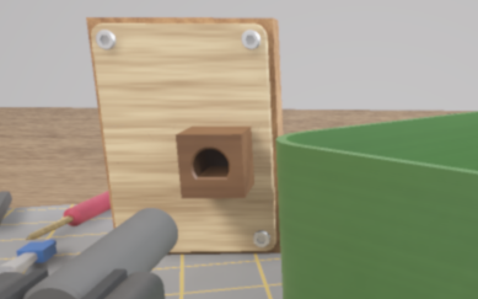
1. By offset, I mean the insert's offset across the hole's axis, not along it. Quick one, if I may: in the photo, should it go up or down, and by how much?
Up, 3.2 mm
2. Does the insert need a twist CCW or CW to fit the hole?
It needs a 9° twist CCW.
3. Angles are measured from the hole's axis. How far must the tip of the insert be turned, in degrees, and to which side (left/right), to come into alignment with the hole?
2 degrees, left
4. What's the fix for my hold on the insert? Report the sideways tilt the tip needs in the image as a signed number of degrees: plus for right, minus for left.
-2°
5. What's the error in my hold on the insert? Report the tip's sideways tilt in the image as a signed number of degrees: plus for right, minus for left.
2°
